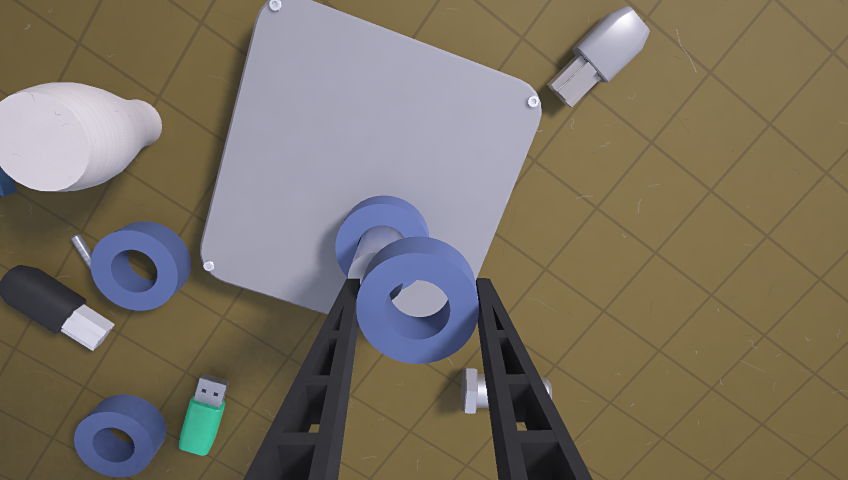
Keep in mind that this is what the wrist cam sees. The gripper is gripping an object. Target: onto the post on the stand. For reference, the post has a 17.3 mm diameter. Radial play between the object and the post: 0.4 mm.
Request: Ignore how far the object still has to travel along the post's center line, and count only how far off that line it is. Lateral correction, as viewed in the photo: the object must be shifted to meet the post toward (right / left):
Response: Left

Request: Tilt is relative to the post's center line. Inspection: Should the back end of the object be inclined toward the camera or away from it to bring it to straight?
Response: The back end should be inclined 2° toward the camera.

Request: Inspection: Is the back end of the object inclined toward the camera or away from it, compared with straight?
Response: The back end is inclined 2° away from the camera.
